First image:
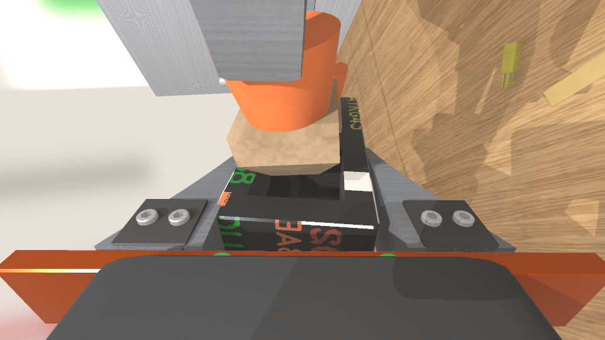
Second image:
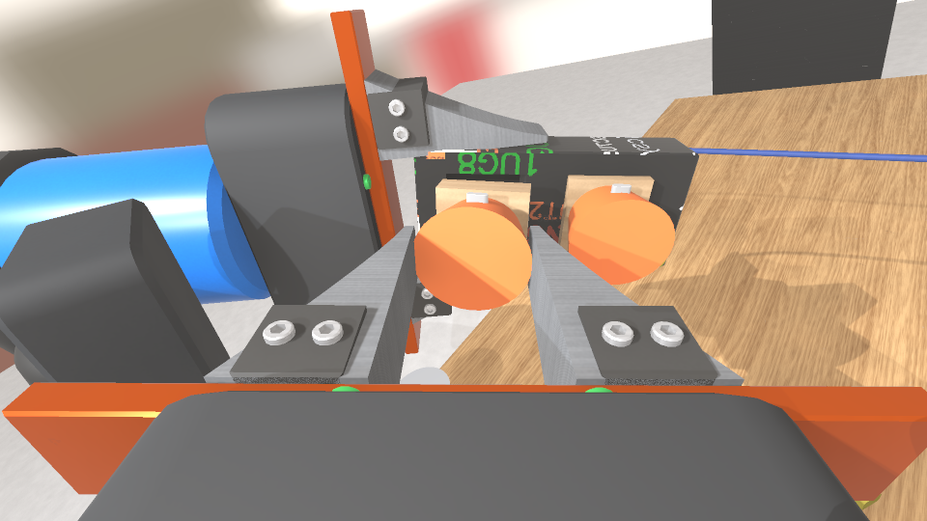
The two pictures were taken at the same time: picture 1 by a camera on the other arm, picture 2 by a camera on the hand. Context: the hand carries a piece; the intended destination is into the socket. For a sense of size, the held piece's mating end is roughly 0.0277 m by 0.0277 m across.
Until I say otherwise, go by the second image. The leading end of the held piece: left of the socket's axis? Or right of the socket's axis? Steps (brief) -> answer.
Leading end at (489, 212), socket at (483, 211)
Gap along the axis ≈ 3.0 mm
Pushed straight in, it lands at (488, 208)
Its miss has a component of 5.7 px right
Scale that way ≈ 2.82 px/mm
Offset = 5.7 / 2.82 = 2.0 mm
Answer: right
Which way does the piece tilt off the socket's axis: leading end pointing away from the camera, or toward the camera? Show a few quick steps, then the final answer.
Leading end at (489, 212)
30 mm back along its center line: (476, 247)
If it were straight, that would be at (492, 258)
The difference has a component of 10.5 px toward the camera
At about 2.98 px/mm, that's 10.5 / 2.98 = 3.5 mm
Its back end leans asin(3.5 / 30) = 7° that way, so its leading end points away from the camera
Answer: away
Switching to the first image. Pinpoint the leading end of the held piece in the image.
(297, 158)
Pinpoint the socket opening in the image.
(300, 169)
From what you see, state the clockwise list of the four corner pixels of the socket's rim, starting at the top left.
(267, 146), (342, 150), (345, 200), (247, 195)
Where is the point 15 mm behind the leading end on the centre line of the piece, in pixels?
(290, 120)
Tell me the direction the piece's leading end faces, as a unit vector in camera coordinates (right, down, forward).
[0.12, 0.72, 0.69]
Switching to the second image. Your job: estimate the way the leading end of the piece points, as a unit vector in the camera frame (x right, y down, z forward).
[0.17, -0.44, 0.88]
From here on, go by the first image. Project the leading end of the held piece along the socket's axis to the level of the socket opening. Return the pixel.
(297, 166)
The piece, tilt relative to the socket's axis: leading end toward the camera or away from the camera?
away
